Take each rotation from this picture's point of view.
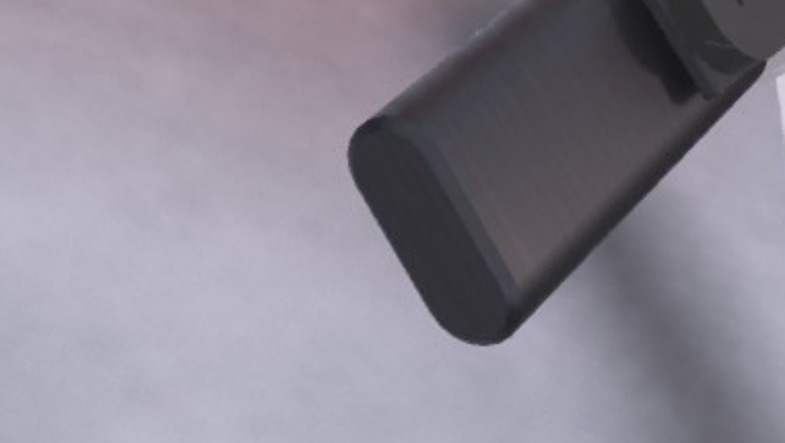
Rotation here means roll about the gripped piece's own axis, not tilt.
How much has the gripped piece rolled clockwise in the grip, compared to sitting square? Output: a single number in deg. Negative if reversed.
5
